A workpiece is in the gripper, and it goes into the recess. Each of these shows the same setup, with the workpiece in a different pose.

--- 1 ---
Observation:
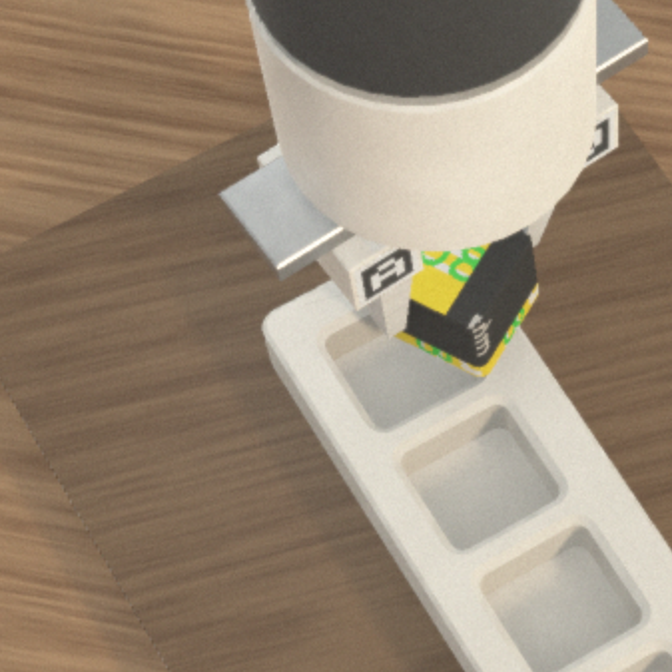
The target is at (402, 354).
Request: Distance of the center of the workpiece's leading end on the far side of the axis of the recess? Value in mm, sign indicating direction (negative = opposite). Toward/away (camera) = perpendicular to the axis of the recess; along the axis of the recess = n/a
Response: 8

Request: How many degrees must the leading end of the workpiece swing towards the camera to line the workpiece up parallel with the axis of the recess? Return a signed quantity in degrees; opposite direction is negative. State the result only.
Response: 1

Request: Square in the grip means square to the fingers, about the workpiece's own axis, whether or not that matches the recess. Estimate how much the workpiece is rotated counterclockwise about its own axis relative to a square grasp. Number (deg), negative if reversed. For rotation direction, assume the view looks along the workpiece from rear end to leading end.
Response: 25

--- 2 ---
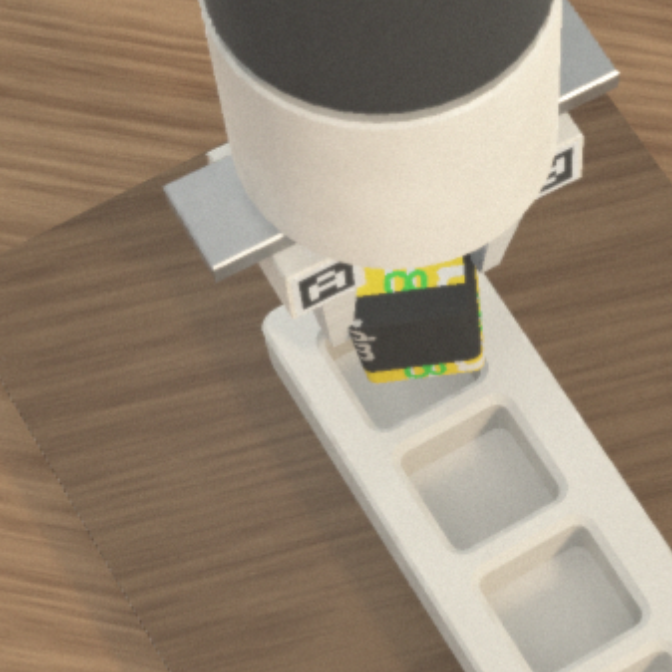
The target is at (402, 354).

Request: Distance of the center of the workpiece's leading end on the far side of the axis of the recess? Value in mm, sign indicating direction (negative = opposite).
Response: 0

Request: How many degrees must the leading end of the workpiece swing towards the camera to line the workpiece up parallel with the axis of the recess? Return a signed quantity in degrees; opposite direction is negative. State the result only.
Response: -2

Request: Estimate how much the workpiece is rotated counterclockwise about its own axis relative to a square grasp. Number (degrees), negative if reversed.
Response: -26

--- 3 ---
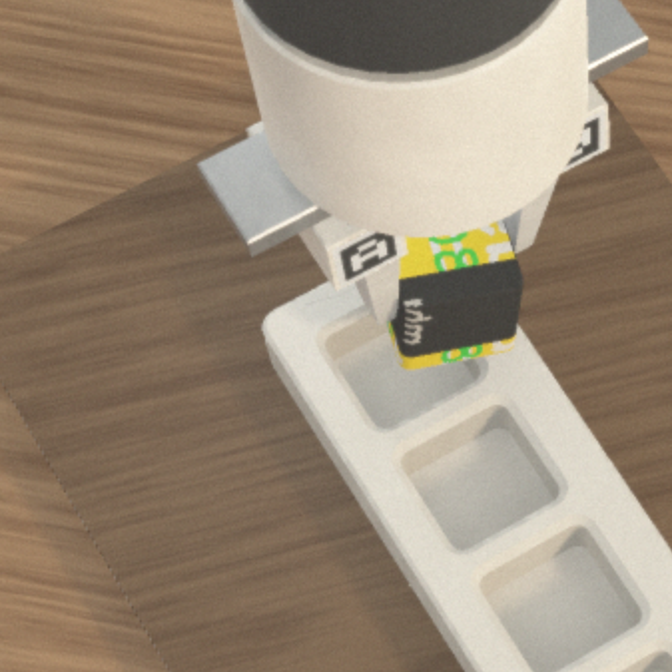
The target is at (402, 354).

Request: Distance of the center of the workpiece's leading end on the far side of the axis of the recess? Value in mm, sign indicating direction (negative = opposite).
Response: 3

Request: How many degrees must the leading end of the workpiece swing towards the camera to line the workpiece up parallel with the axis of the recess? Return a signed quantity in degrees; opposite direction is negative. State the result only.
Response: -4

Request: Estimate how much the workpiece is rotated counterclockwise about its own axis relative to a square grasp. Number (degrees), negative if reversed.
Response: -15

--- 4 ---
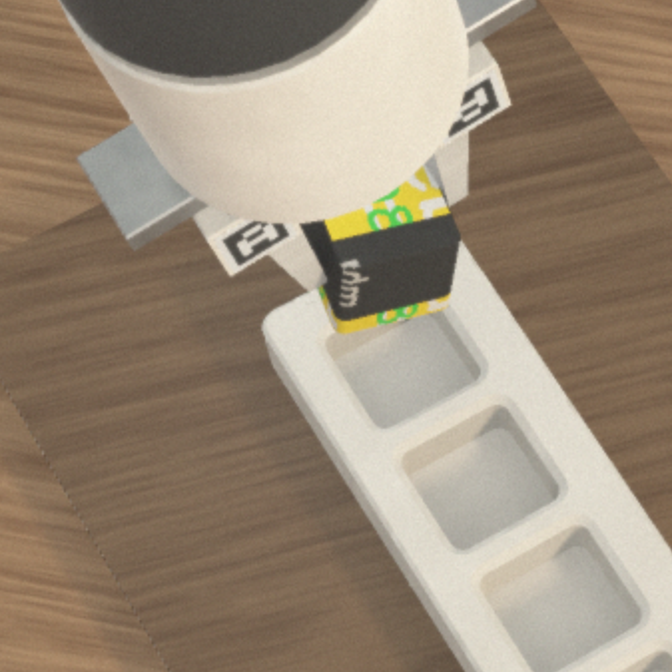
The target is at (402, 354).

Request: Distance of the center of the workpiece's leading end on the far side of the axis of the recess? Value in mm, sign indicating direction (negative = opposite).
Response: 7

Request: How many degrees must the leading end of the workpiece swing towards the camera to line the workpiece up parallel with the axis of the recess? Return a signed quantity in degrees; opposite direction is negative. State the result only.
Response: -3

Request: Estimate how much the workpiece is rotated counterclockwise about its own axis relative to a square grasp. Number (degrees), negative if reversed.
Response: -10

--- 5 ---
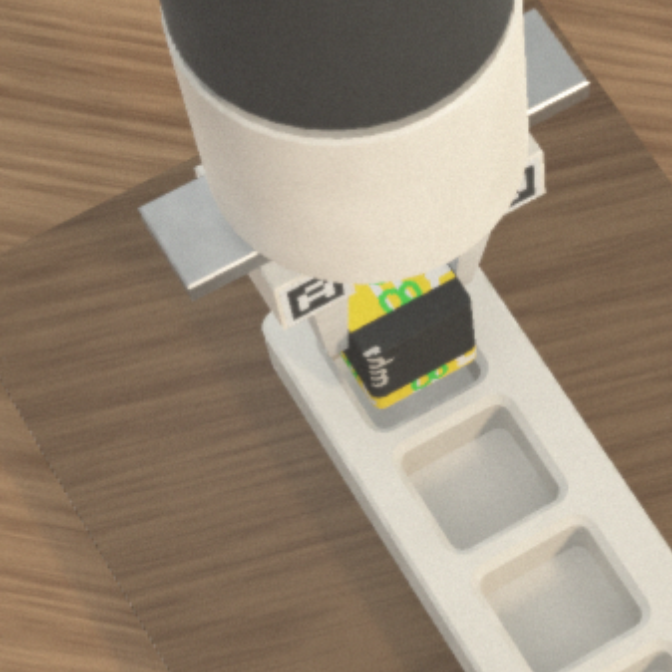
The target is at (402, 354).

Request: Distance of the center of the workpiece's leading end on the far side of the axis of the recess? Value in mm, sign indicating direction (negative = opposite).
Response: 0

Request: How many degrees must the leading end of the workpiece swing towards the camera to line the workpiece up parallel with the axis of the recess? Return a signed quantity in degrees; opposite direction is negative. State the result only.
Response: 0

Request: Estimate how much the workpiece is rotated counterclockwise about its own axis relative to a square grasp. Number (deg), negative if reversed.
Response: 0

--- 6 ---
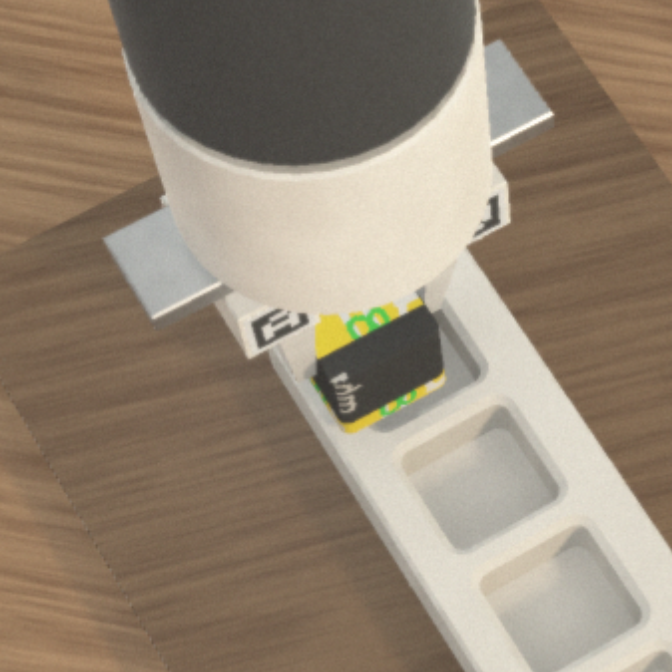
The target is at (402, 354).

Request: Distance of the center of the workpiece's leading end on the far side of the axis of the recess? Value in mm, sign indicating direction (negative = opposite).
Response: -3

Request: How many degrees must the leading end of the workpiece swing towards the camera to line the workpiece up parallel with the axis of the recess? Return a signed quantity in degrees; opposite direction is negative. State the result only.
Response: 0

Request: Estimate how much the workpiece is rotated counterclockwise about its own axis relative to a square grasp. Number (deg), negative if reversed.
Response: 0

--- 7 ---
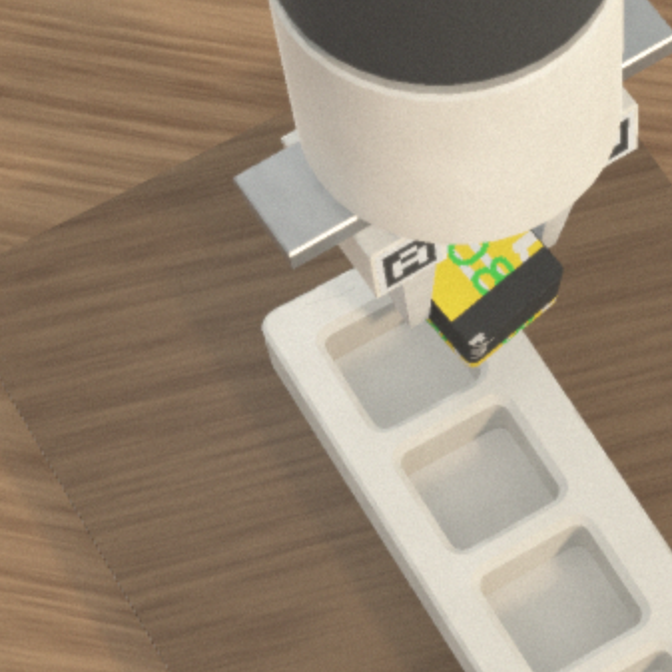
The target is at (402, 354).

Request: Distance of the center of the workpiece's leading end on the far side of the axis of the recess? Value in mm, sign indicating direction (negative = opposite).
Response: 7

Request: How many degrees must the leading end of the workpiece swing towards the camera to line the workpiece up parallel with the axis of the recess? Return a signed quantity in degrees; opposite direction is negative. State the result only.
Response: 16

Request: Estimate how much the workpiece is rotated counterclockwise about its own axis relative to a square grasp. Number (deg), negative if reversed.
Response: 8

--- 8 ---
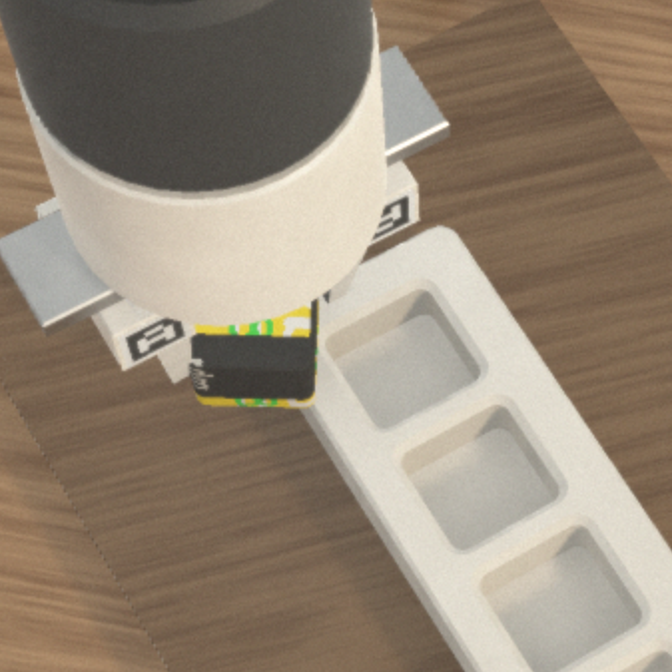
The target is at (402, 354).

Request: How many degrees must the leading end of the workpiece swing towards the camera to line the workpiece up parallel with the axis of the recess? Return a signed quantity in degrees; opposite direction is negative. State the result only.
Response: 8

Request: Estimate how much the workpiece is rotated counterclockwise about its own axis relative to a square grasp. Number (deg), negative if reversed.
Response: -31
